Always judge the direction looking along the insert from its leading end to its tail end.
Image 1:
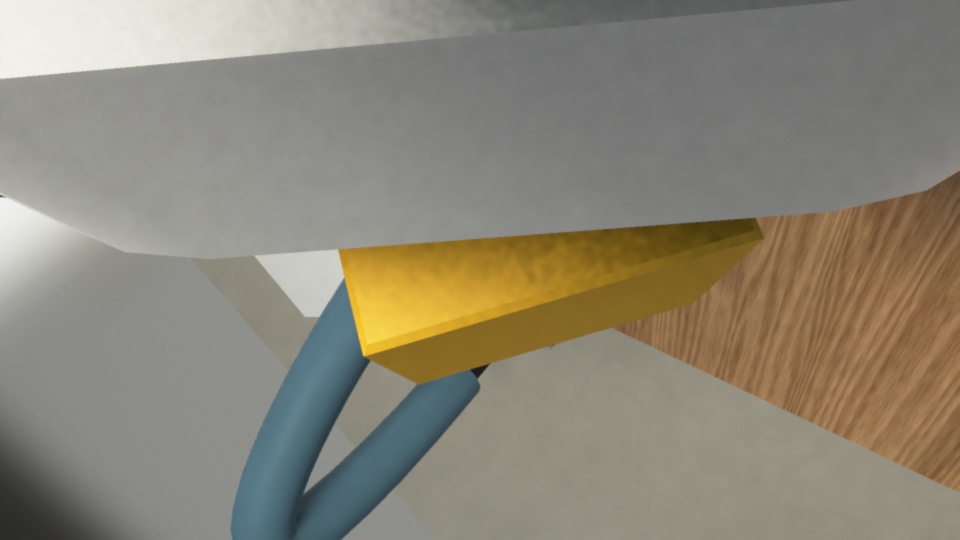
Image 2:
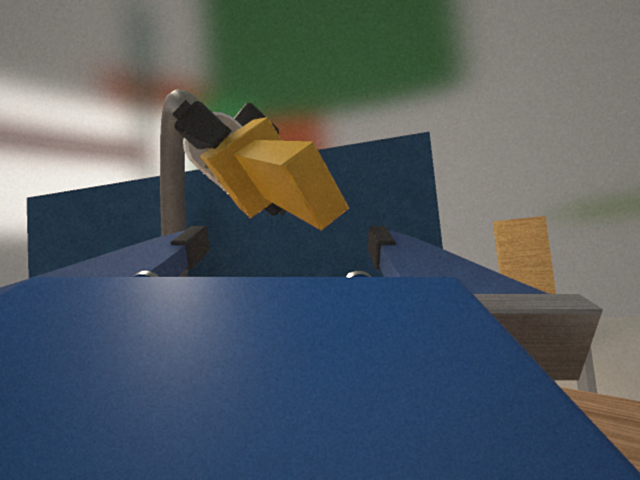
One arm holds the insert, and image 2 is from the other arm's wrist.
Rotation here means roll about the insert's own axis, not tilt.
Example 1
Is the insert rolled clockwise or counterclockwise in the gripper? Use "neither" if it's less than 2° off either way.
clockwise
